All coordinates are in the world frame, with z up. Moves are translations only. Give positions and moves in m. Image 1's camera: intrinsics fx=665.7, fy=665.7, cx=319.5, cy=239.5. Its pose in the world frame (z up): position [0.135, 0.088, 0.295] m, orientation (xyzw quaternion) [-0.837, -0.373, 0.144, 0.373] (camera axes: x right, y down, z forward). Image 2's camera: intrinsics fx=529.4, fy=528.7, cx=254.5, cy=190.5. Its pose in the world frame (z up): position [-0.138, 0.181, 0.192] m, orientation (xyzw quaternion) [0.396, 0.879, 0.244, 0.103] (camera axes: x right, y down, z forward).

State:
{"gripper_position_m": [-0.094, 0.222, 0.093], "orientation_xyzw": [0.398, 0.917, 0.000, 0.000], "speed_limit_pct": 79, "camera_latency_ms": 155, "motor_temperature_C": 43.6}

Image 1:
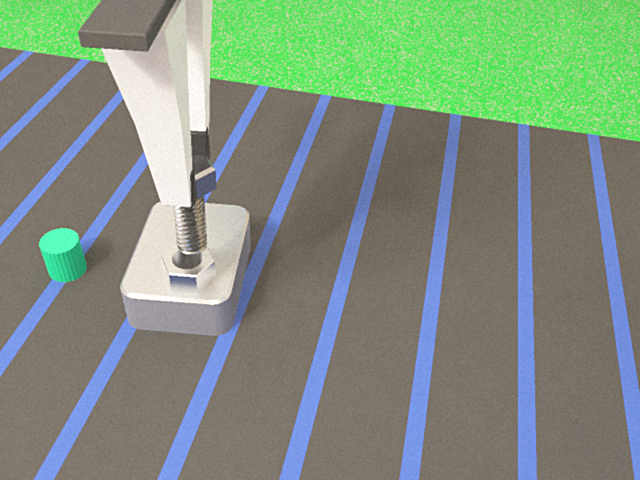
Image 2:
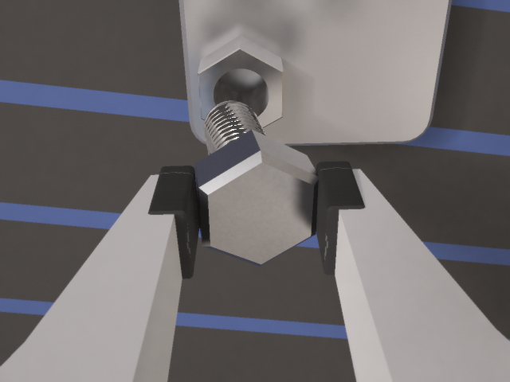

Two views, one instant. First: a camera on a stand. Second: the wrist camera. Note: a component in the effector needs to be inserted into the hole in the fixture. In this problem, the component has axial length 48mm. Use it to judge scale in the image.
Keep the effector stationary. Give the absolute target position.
[-0.094, 0.222, 0.093]

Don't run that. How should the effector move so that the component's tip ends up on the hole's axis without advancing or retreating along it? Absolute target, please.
[-0.099, 0.221, 0.093]
